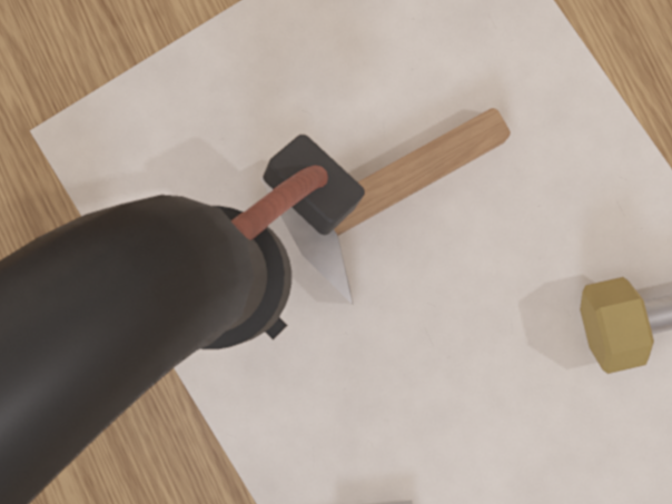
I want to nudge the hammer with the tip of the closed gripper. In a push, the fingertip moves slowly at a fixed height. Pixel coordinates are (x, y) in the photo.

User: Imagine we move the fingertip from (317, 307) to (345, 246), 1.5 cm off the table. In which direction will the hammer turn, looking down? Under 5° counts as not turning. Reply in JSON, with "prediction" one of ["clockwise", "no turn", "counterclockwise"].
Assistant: {"prediction": "counterclockwise"}
